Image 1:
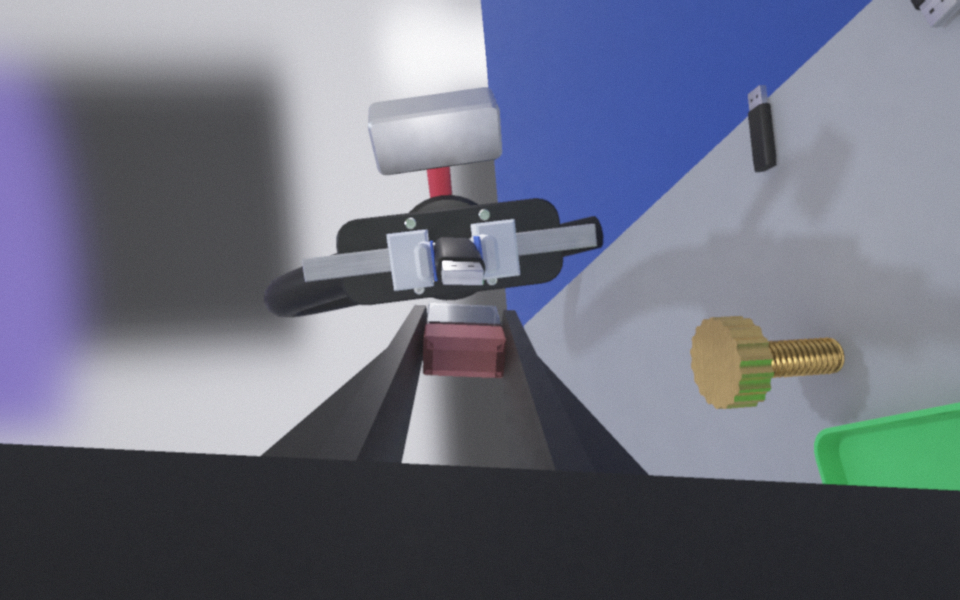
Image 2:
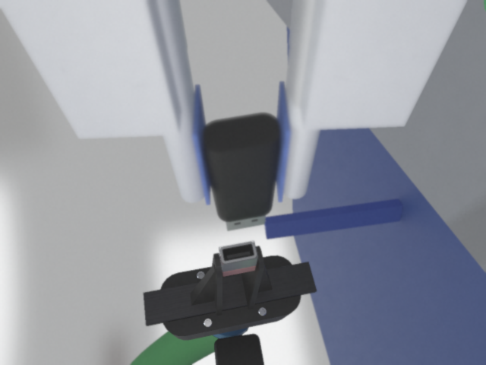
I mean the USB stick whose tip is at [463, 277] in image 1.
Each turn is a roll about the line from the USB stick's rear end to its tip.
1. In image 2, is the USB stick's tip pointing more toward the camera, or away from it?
away

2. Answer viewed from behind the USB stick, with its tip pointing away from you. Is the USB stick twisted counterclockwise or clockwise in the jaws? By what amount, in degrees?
9° counterclockwise
